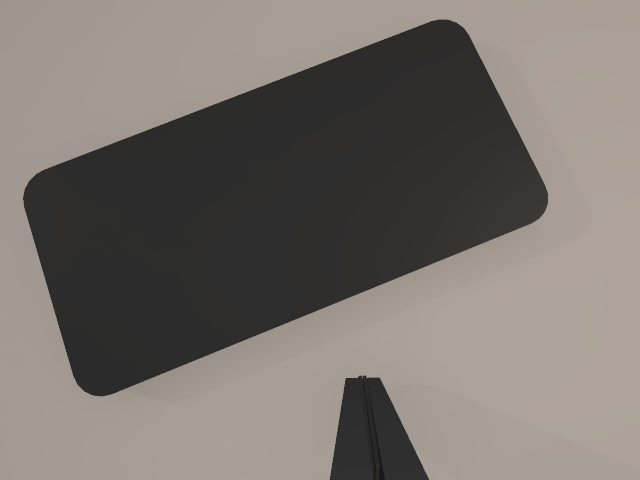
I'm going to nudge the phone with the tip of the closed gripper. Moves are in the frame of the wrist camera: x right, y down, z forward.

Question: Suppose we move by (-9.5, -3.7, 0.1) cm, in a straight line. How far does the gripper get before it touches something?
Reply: About 3.4 cm

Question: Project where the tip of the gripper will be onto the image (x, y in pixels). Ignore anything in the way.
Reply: (57, 271)
